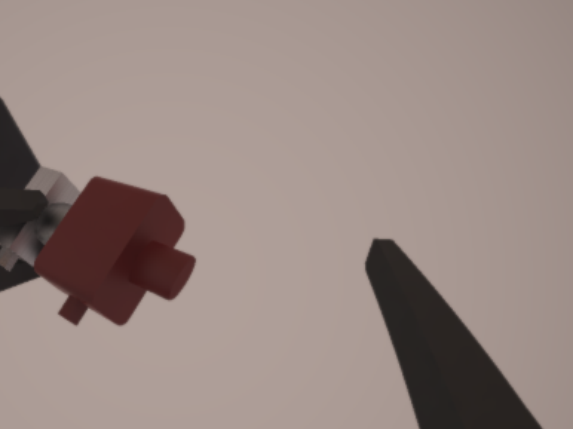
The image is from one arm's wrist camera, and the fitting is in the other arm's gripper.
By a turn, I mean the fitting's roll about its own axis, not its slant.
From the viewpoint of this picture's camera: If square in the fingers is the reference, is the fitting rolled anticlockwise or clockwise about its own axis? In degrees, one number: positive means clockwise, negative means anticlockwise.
-16.2
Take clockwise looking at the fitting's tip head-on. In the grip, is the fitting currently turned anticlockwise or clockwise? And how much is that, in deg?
16.2 degrees anticlockwise
